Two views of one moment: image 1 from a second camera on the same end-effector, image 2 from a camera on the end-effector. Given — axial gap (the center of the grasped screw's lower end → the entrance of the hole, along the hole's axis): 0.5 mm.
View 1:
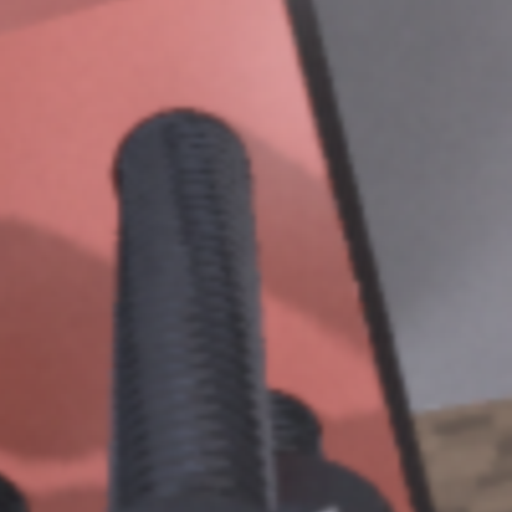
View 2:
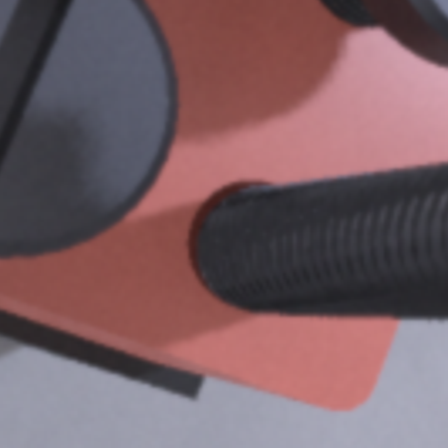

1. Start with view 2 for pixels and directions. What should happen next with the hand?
Tilt the grasped screw's tail end 3° toward the bottom of the picture, pivoting on its leading end. Shift the grasped screw 0.8 mm toward the top of the picture. Then guide it straight in.
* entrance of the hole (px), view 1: (180, 172)
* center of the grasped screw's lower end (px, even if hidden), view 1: (184, 169)
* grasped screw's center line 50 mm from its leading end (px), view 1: (189, 409)
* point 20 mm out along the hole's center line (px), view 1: (189, 253)
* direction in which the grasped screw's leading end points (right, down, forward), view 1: [0.02, -0.63, 0.77]
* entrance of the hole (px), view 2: (253, 245)
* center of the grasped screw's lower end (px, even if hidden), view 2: (257, 251)
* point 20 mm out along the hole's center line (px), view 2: (321, 250)
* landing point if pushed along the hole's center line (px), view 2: (255, 251)
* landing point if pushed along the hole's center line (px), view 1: (184, 167)

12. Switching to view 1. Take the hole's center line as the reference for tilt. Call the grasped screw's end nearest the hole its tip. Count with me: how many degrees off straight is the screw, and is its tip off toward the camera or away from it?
2 degrees, toward the camera.

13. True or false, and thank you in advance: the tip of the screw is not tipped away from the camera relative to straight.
True
